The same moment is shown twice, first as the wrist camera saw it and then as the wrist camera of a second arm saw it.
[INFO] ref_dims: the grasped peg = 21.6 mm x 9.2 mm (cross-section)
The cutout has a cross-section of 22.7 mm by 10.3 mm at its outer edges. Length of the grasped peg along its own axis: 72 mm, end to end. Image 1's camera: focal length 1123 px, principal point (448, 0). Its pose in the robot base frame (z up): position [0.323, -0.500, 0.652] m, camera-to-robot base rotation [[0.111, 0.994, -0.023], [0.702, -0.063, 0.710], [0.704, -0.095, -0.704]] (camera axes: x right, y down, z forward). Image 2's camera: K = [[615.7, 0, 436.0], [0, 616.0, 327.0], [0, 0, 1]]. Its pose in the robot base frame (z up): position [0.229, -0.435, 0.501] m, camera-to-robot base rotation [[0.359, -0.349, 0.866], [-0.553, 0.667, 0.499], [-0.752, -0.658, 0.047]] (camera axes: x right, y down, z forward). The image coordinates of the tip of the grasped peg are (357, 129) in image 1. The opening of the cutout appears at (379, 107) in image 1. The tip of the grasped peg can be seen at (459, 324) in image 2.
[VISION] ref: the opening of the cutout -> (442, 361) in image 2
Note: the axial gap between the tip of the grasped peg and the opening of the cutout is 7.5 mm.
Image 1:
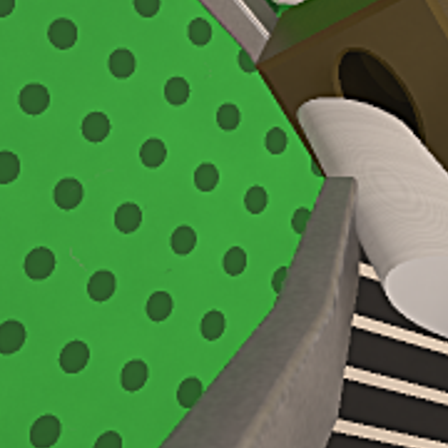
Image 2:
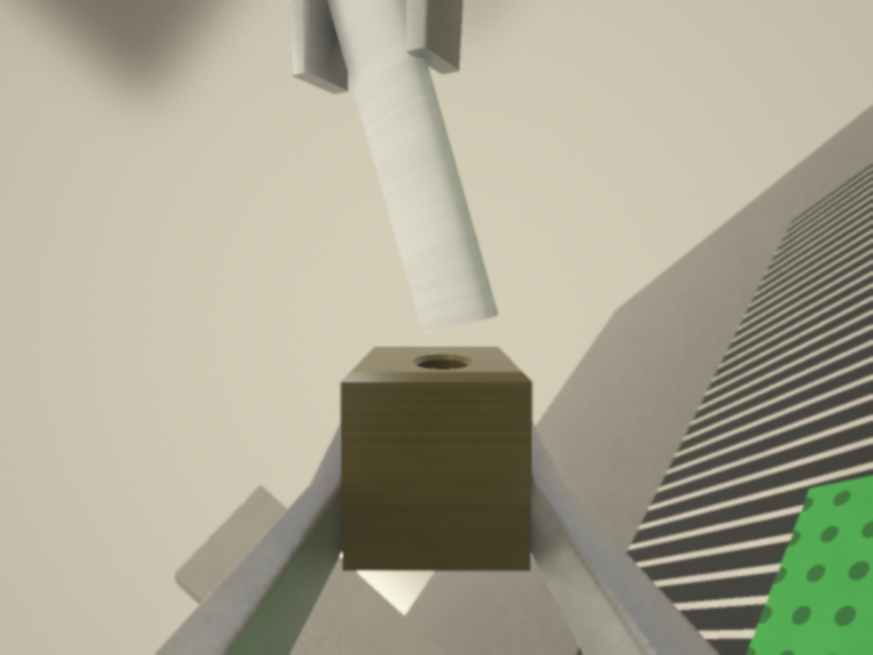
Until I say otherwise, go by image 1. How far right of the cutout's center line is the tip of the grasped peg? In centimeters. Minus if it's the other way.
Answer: -0.30
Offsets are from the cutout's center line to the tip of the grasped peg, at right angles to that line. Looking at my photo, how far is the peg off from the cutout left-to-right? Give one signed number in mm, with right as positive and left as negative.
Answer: -3.0 mm
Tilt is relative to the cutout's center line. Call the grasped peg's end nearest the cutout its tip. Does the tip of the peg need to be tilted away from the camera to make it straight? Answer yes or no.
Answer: no
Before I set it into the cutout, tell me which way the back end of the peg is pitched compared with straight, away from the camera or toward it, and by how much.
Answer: Toward the camera by 9°
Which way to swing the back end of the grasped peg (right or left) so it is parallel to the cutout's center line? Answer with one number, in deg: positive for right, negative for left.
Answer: -13
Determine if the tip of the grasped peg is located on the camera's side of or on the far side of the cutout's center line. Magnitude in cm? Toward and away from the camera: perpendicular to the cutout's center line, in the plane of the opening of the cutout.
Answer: 0.17 cm to the far side
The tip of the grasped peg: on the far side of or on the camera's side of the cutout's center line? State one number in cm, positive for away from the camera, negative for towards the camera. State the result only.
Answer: 0.17
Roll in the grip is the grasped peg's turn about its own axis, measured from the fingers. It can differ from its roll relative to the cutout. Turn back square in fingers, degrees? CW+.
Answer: -21°
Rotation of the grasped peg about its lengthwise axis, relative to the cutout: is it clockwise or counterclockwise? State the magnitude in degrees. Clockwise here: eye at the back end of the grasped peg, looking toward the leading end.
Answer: 39° counterclockwise
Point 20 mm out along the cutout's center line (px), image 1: (371, 152)
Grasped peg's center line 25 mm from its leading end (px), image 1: (387, 173)
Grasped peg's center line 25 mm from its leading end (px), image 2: (424, 204)
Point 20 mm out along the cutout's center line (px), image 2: (442, 262)
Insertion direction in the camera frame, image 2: [0.00, 1.00, 0.07]
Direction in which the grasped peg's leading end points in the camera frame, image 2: [0.28, 0.96, 0.04]
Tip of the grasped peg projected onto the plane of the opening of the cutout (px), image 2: (459, 361)
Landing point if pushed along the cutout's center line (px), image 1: (360, 113)
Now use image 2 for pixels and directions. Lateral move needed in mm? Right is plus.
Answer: -3.4 mm
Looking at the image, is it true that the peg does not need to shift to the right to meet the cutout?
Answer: Yes
